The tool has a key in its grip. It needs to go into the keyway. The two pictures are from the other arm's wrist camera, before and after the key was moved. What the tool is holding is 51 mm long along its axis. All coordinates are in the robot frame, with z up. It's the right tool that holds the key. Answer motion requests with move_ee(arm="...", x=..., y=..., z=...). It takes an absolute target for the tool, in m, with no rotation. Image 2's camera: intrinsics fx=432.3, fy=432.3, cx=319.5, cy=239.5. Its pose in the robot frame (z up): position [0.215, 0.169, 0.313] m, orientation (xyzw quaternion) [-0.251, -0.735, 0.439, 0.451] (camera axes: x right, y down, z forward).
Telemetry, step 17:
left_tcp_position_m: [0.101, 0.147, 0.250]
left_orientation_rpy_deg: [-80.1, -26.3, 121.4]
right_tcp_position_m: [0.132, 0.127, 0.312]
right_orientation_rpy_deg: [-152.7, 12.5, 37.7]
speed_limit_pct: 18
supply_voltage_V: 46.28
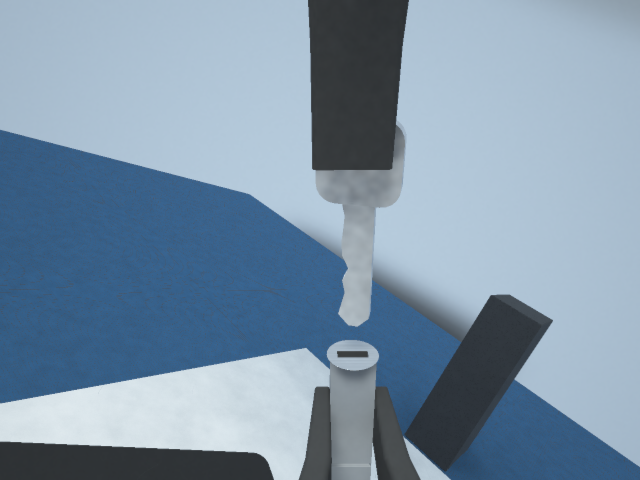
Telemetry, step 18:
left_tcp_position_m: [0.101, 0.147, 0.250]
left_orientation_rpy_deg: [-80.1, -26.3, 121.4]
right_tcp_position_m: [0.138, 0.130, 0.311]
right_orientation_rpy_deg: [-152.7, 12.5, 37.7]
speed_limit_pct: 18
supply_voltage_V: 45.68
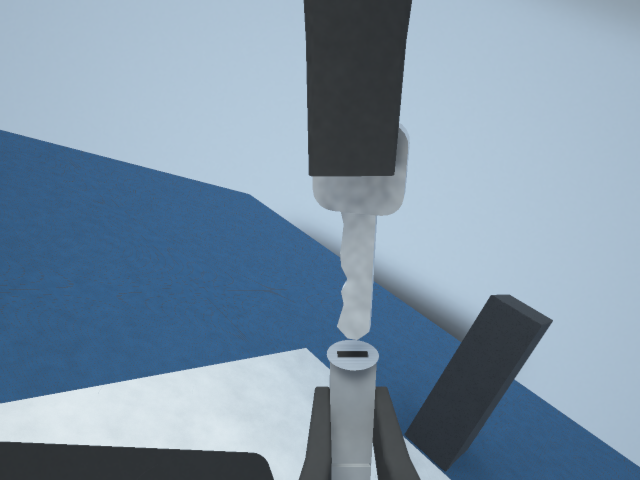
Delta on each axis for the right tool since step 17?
[0.006, 0.003, -0.001]

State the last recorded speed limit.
18%

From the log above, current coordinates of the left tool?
[0.101, 0.147, 0.250]

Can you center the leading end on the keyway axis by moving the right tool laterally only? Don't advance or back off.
move_ee(arm="right", x=0.132, y=0.127, z=0.312)
